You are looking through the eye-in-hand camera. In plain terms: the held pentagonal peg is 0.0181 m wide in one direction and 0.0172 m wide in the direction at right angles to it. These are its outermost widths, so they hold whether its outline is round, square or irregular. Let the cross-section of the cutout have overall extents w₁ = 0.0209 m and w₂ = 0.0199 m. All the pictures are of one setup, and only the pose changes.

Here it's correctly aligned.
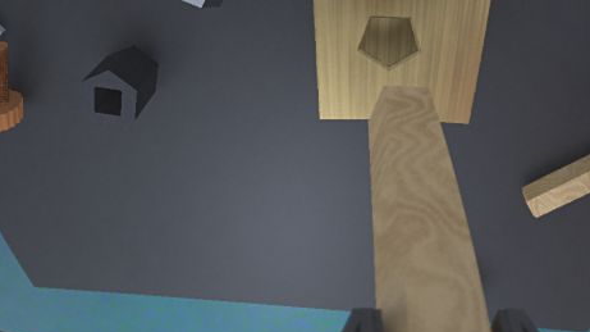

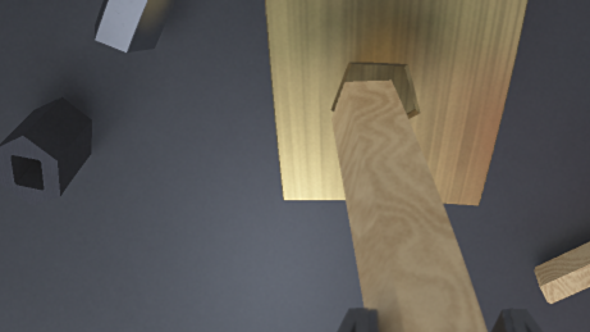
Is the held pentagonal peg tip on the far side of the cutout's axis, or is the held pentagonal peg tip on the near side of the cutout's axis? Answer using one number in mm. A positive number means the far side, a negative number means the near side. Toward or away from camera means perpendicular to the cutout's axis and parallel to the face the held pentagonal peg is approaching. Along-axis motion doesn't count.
1
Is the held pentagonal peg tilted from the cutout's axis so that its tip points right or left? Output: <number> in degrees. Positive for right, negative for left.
-6.7
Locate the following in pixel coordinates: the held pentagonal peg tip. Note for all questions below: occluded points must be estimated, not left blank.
(366, 105)

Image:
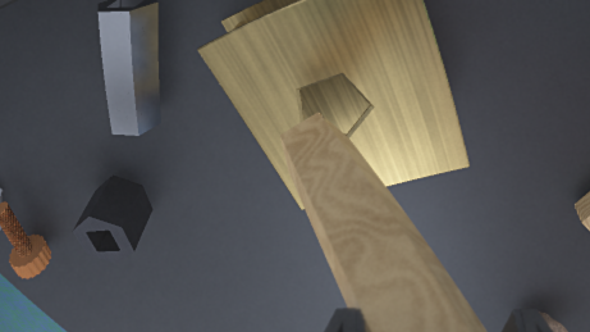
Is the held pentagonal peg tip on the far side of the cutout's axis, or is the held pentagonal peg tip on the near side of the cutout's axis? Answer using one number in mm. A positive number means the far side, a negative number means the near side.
2
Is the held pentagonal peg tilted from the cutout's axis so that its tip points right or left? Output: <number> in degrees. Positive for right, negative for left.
-17.9
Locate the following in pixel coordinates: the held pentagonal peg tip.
(311, 144)

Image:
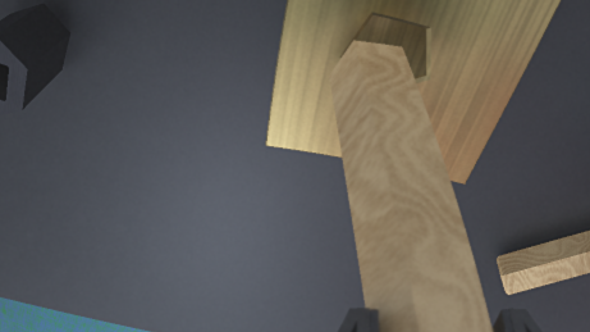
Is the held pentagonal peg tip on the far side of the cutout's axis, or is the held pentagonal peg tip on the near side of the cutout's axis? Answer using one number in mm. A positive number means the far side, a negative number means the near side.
1
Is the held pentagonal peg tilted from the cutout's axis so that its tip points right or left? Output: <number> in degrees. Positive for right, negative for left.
-5.6
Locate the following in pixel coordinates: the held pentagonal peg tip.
(369, 67)
